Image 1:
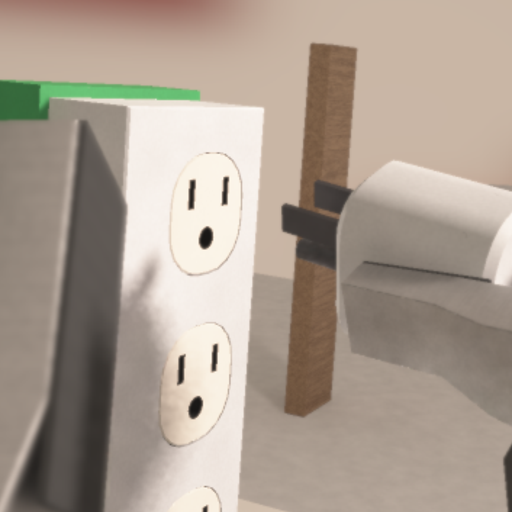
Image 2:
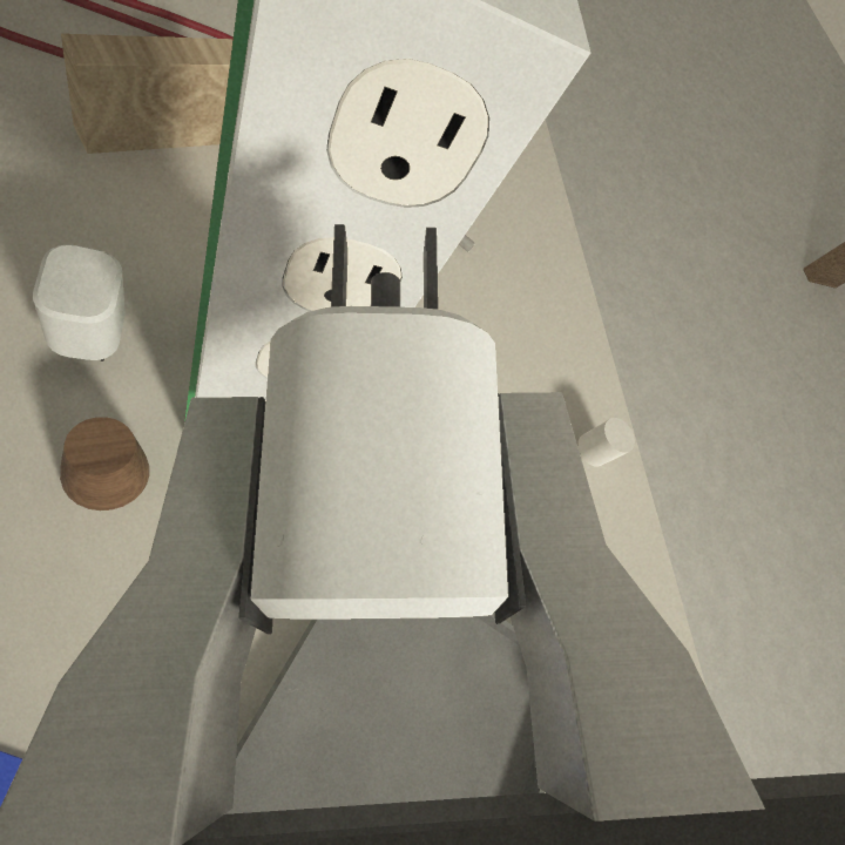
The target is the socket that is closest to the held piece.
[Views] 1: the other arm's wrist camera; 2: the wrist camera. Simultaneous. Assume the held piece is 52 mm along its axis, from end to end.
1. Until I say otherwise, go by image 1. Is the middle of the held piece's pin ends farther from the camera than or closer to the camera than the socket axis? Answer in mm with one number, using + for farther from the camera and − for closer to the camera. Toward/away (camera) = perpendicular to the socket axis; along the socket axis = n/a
-6
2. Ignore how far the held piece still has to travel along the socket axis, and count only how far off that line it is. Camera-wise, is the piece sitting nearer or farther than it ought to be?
nearer
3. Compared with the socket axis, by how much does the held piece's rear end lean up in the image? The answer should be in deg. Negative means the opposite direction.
-7.1
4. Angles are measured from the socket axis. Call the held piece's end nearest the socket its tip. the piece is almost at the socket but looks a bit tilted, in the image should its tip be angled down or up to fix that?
its tip should be angled down.
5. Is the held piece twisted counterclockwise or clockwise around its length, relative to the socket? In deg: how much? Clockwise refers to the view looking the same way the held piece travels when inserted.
Counterclockwise, 20.2 degrees
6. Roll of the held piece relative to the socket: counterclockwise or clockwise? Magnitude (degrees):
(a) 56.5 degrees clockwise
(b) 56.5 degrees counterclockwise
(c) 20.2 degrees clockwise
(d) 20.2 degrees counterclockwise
d
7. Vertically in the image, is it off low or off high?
High
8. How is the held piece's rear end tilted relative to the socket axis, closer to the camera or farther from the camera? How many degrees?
Farther, 2.7 degrees
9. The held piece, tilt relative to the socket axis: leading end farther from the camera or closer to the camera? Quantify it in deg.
Closer, 2.7 degrees
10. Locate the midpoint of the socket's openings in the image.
[207, 213]
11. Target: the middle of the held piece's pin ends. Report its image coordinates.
[299, 224]
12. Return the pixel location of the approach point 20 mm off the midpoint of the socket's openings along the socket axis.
[276, 225]
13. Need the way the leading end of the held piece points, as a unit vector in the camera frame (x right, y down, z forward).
[-0.88, -0.24, 0.42]
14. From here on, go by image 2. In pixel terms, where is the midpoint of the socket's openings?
[407, 143]
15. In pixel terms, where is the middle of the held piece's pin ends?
[385, 257]
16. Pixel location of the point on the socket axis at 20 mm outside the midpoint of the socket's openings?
[410, 228]
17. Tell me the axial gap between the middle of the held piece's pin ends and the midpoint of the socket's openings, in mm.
29 mm
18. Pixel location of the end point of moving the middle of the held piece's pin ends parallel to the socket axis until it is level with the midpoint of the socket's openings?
[383, 124]
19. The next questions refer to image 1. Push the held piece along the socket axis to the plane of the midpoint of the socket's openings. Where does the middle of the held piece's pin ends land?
[193, 207]
